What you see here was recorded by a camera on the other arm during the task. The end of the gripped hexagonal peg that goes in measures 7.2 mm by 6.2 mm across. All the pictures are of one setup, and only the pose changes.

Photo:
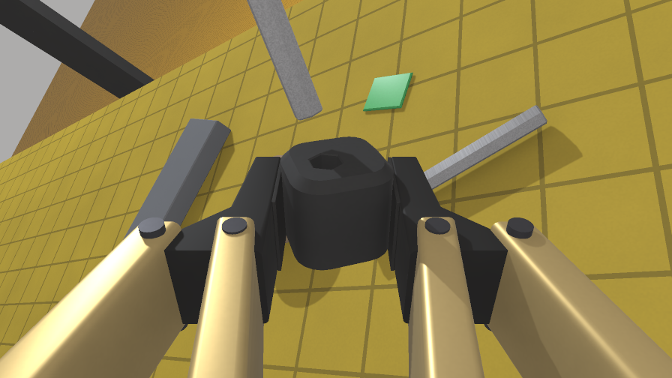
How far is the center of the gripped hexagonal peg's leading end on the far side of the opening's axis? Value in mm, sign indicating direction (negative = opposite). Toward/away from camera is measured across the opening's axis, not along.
11
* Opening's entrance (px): (325, 161)
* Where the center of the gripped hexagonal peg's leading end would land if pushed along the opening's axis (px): (310, 139)
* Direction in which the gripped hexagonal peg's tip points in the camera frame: [0.34, 0.85, 0.39]

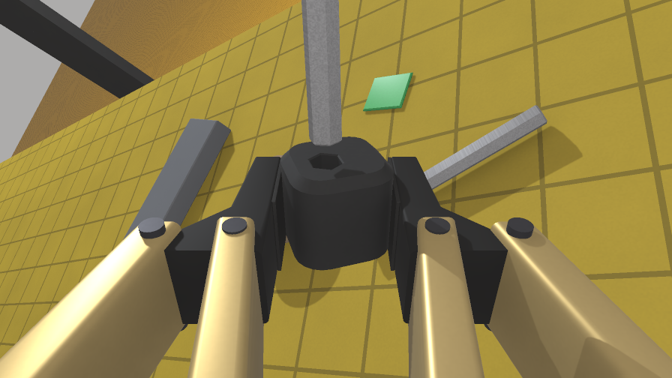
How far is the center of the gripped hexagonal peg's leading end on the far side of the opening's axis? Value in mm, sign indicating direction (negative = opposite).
0
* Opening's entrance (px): (325, 161)
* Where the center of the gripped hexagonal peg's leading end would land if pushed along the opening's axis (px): (325, 160)
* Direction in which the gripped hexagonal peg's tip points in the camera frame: [0.03, 0.89, 0.45]
